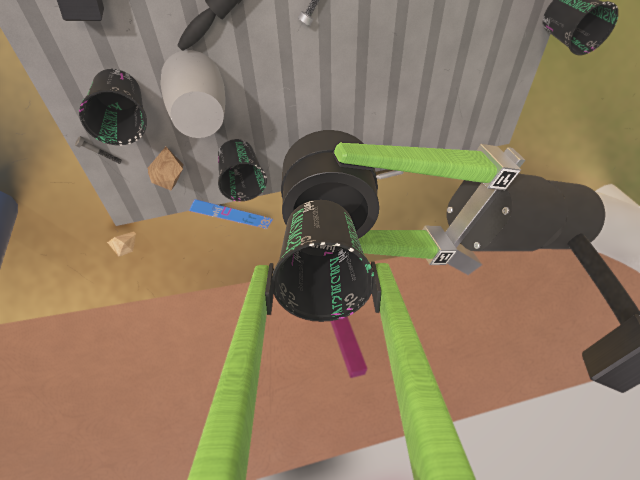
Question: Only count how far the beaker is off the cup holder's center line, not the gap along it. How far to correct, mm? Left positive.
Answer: -6.5 mm
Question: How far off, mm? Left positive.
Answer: 6.5 mm
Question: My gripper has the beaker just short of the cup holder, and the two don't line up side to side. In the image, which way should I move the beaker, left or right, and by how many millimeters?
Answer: Right, 6.5 mm
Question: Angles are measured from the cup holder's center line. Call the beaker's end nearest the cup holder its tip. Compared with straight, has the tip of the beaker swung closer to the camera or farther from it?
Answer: farther
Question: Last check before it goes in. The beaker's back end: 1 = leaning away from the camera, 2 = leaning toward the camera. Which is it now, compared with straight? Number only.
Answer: 2
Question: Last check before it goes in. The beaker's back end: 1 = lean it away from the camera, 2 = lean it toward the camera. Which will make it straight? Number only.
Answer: 1
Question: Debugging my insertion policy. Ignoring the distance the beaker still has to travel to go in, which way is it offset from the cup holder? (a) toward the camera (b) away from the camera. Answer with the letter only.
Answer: a
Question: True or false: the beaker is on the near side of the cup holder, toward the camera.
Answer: True
